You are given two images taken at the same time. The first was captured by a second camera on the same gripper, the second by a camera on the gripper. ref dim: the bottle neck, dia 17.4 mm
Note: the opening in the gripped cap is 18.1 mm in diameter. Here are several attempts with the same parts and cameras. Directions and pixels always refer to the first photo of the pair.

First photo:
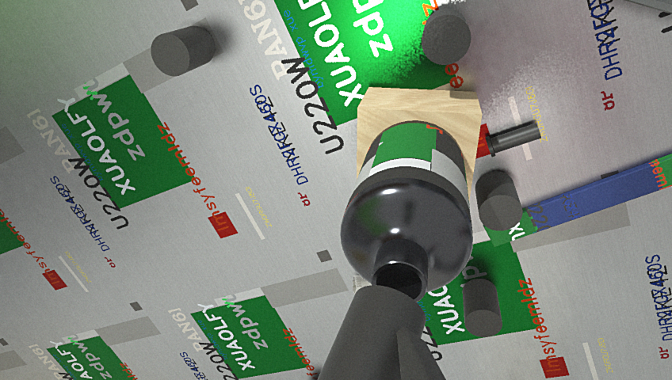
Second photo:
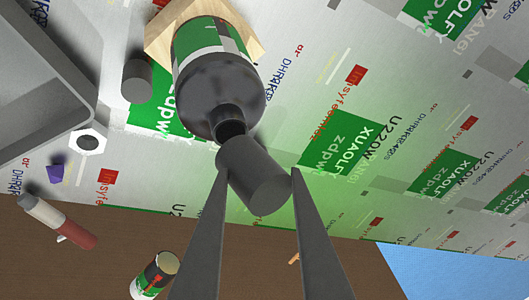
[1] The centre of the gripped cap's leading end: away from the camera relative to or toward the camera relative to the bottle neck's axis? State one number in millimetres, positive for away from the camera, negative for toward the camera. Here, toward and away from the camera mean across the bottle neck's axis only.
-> -1.1
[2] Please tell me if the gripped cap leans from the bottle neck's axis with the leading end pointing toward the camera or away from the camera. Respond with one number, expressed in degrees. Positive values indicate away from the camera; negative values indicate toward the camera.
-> -16
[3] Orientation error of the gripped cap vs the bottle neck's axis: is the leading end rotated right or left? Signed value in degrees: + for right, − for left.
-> 10
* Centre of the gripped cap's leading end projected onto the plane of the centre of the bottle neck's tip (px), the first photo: (393, 280)
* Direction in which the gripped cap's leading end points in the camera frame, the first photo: [0.38, -0.64, 0.67]

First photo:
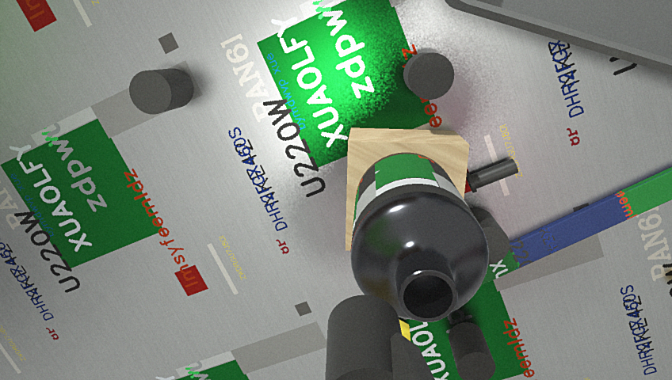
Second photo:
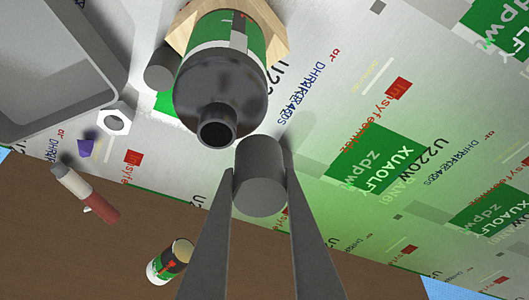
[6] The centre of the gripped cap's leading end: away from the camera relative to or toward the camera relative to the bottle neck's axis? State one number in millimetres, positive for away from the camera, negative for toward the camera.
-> 6.3
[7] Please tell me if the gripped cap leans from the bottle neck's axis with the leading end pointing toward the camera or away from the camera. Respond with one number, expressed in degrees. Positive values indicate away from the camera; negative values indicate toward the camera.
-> -4
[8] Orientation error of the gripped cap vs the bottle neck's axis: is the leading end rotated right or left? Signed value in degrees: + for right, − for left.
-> -3
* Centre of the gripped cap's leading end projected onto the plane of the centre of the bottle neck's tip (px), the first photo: (363, 320)
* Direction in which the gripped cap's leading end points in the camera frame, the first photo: [0.01, -0.35, 0.94]

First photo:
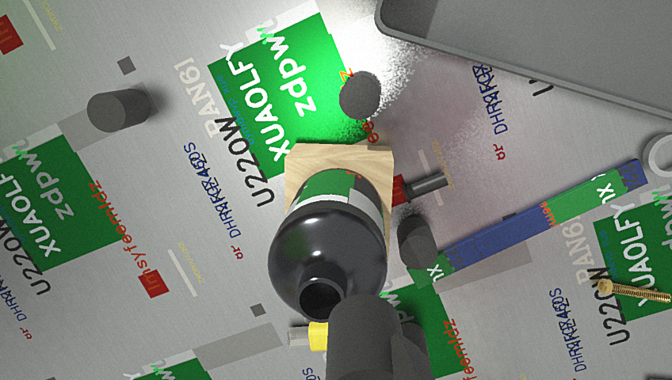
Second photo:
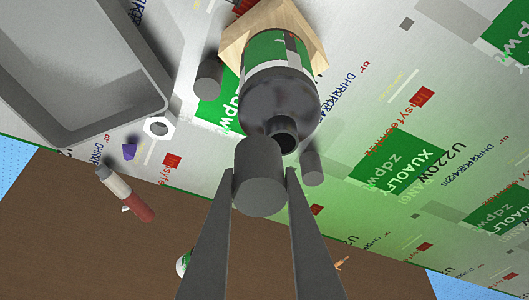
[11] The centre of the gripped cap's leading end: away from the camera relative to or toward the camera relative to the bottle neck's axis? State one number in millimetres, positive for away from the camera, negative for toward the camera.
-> -5.1
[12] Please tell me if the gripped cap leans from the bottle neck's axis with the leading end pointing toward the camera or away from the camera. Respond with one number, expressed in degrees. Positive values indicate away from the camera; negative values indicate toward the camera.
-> -4
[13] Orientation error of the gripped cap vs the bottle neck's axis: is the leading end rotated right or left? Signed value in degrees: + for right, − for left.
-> -4
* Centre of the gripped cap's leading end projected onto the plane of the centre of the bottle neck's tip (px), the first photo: (364, 293)
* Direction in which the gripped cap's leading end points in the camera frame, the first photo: [0.02, -0.37, 0.93]

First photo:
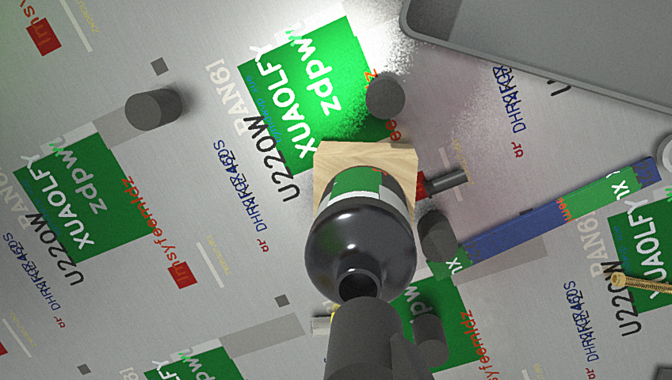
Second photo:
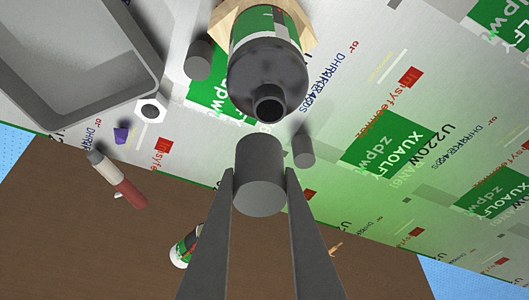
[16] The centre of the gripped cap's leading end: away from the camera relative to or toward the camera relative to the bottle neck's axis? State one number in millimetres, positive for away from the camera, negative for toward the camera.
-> -5.3
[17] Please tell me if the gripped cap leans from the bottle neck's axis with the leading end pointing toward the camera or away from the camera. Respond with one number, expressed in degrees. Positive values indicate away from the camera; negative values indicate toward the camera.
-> 1
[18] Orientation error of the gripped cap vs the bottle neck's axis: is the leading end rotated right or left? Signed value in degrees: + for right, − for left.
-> -1
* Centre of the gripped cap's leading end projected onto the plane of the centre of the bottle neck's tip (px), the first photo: (367, 278)
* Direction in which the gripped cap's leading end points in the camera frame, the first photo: [0.07, -0.30, 0.95]
